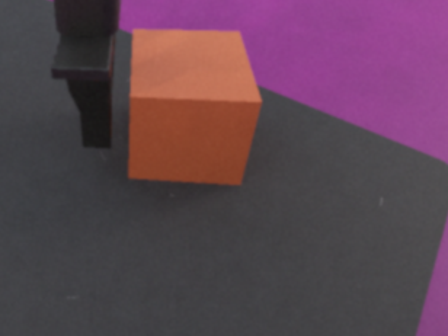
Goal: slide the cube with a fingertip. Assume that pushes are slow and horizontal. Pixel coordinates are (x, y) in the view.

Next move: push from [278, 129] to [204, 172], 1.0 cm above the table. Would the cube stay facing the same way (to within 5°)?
No
